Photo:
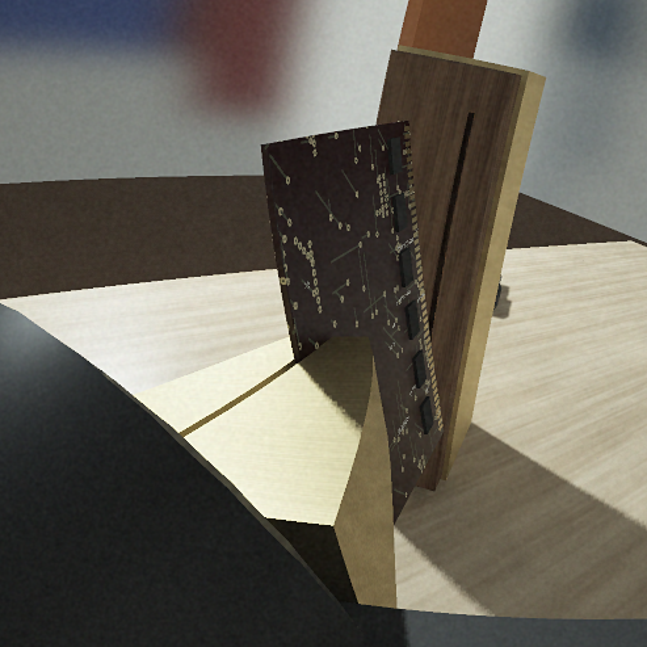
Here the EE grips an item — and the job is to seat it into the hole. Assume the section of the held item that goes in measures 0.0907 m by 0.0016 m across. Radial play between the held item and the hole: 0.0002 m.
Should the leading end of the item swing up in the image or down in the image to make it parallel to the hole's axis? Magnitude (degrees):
down, 1°
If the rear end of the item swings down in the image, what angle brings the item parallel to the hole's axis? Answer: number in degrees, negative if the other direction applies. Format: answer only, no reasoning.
-1
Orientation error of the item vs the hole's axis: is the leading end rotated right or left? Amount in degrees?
right, 2°
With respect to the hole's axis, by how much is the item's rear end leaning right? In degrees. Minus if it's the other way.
-2
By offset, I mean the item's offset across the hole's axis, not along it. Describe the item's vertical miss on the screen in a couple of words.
Too far down
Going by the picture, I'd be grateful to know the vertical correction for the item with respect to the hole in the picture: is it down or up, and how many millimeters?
Up, 2.2 mm
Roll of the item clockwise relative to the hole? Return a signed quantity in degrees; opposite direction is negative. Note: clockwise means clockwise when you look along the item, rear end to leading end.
-16
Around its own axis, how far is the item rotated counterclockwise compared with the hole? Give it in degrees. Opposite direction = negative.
16
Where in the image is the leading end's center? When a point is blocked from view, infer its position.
(421, 287)
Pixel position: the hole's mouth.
(442, 251)
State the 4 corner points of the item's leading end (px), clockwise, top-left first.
(404, 129), (409, 128), (443, 424), (438, 424)
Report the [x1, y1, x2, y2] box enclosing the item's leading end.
[404, 128, 443, 424]
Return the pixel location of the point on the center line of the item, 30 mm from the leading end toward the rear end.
(380, 326)
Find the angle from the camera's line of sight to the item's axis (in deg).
26°
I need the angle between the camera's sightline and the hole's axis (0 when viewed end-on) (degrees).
21°
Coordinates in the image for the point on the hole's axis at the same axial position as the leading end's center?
(412, 279)
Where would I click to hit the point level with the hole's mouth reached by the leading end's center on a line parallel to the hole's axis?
(451, 258)
